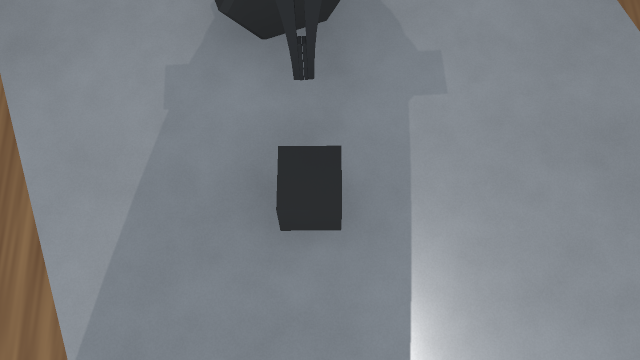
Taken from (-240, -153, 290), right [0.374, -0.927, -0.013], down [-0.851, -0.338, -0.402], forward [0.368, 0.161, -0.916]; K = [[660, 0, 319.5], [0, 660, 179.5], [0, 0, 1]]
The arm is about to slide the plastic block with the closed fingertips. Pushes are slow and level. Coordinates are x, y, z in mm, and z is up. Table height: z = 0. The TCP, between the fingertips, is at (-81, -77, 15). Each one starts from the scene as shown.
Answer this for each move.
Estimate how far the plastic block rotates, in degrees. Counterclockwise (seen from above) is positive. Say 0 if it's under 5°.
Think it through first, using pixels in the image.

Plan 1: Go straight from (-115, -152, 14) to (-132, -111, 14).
Center of mass: (310, 189)
Path: (429, 188) to (331, 189)
The line of the push goes through the center of mass.
That leaves almost no lever to turn it.
Answer: 0

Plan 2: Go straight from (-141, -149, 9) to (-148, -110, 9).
Center of mass: (310, 189)
Path: (403, 241) to (317, 223)
Looking along the push, its line passes 14 mm left of the center of mass.
Pushing on the left turns it clockwise.
Answer: -34
